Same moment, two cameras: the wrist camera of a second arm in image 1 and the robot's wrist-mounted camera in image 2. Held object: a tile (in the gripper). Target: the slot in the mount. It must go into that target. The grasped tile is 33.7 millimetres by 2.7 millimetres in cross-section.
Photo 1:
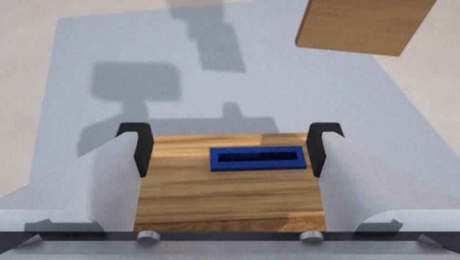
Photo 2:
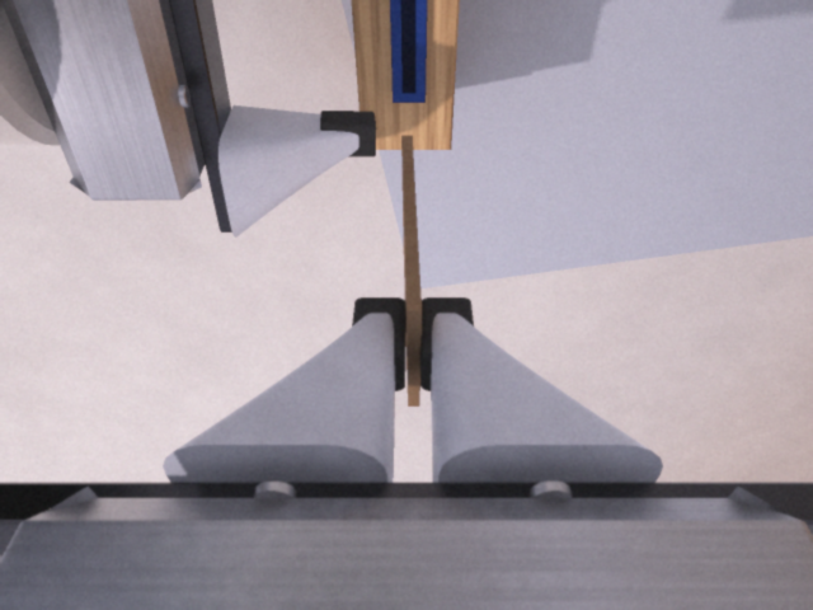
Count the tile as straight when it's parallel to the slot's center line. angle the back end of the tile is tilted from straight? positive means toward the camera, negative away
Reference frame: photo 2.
-6.2°

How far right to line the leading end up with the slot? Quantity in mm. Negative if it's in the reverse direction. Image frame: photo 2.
-1

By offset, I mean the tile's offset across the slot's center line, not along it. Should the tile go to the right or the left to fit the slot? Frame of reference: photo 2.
It should go to the left.

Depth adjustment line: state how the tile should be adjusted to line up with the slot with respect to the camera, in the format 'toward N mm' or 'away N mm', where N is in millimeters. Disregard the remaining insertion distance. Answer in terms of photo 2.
toward 21 mm
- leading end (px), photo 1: (347, 49)
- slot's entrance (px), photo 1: (257, 156)
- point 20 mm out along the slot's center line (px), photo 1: (263, 128)
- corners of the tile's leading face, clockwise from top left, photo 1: (294, 42), (395, 52), (398, 57), (296, 47)
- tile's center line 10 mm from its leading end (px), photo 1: (362, 19)
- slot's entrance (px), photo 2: (408, 36)
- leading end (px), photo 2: (407, 192)
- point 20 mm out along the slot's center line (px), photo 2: (407, 58)
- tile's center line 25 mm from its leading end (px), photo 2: (409, 259)
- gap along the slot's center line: 57 mm
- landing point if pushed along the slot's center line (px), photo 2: (410, 103)
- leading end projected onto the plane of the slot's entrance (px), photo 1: (304, 154)

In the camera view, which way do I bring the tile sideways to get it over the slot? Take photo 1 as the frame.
To the left
